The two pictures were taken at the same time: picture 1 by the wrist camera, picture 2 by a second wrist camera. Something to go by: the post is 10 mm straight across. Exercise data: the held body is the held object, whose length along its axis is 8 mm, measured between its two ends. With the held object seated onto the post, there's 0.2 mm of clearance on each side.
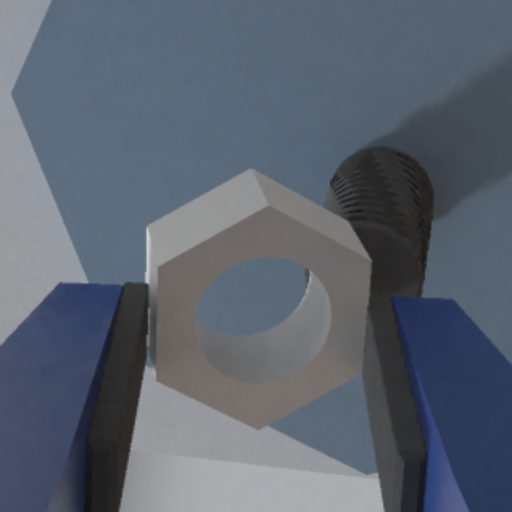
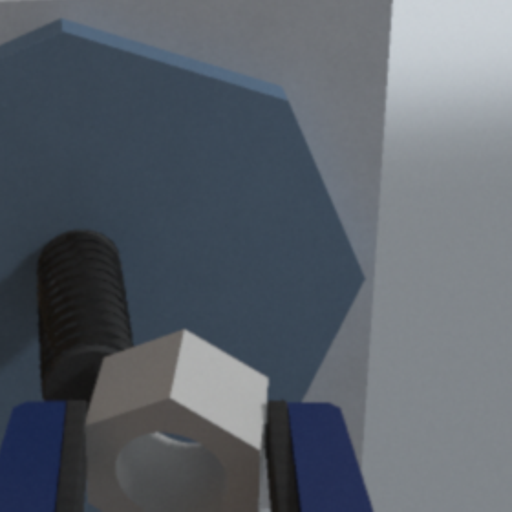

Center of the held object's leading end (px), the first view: [246, 276]
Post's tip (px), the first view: [362, 279]
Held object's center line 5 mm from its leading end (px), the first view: [256, 301]
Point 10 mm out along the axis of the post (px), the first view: [351, 334]
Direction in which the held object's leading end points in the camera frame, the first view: [-0.20, -0.34, 0.92]
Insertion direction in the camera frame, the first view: [0.11, -0.35, 0.93]
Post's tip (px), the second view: [90, 388]
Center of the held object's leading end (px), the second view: [185, 402]
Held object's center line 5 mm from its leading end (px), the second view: [177, 444]
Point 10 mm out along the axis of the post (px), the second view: [98, 473]
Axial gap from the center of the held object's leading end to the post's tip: 2.6 mm
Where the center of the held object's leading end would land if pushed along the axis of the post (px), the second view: [181, 382]
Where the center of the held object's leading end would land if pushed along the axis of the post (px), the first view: [251, 263]
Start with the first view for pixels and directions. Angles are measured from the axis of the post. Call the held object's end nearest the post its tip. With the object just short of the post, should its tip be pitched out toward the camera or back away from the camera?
Out toward the camera
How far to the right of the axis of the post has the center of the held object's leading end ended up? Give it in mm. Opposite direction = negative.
-9.1
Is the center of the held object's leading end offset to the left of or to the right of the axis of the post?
Left
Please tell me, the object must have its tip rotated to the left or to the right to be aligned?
To the right.
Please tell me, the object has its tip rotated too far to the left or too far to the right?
Too far to the left.
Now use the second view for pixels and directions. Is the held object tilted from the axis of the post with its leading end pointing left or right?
Right
